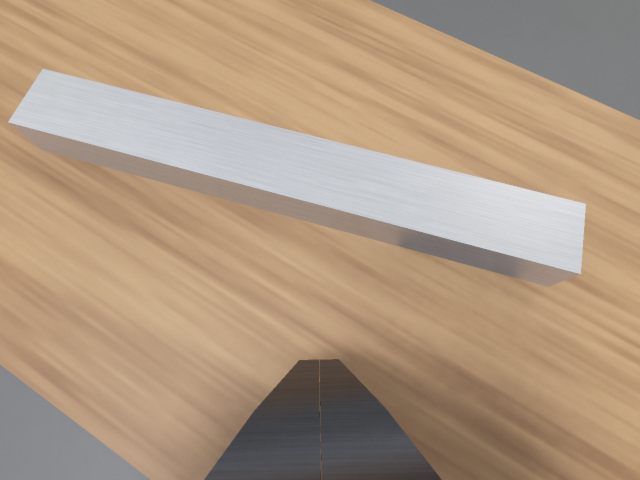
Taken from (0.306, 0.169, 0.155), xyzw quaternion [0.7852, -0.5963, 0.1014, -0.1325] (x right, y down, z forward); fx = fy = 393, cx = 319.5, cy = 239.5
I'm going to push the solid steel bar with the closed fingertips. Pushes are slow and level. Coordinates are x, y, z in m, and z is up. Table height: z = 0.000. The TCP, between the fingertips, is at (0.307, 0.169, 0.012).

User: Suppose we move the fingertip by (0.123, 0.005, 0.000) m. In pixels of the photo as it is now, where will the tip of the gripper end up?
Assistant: (382, 90)

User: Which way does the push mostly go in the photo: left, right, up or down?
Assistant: up

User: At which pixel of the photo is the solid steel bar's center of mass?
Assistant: (288, 174)

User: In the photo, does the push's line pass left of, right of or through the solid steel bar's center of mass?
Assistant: Right of it

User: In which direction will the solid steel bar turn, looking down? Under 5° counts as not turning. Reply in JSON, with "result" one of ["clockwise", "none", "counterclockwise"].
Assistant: {"result": "counterclockwise"}
